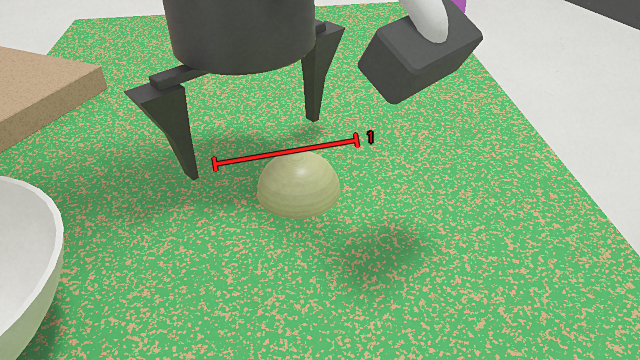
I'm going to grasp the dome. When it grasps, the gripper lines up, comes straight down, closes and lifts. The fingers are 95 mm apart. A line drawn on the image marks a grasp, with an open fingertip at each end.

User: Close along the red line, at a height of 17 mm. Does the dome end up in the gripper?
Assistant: No
